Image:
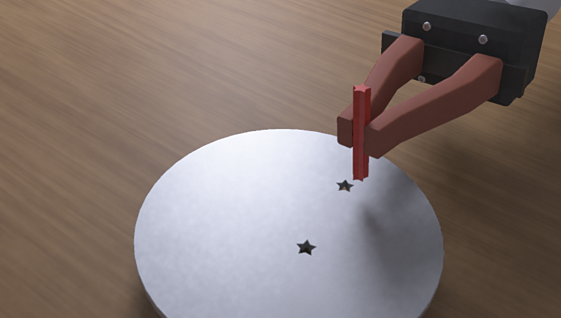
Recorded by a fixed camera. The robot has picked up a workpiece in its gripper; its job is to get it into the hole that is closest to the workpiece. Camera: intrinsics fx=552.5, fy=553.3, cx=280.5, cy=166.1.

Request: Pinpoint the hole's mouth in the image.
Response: (344, 186)
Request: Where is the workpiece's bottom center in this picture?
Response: (359, 177)
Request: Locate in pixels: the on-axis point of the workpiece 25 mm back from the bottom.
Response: (360, 136)
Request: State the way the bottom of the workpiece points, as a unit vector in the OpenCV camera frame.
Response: [0.07, 0.79, 0.60]
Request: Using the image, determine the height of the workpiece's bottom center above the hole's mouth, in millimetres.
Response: 9
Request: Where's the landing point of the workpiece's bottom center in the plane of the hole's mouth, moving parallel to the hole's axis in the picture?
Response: (357, 189)
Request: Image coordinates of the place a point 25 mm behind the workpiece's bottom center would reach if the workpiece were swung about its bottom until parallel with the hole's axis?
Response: (366, 139)
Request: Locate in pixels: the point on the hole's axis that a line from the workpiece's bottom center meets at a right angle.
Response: (346, 173)
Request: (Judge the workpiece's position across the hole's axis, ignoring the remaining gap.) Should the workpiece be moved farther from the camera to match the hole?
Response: Yes
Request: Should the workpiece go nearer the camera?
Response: No
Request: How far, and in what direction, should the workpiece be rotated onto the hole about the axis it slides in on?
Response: 13 degrees counterclockwise
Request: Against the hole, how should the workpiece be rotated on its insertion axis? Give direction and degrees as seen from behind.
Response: Anticlockwise 13°
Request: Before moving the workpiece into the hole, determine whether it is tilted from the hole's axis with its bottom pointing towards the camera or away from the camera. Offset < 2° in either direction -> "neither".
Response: Towards
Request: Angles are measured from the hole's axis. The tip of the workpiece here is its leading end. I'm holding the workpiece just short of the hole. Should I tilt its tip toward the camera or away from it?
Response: Away from the camera.
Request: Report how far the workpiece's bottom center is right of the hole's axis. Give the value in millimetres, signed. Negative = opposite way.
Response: 7
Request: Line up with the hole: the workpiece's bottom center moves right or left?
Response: Left
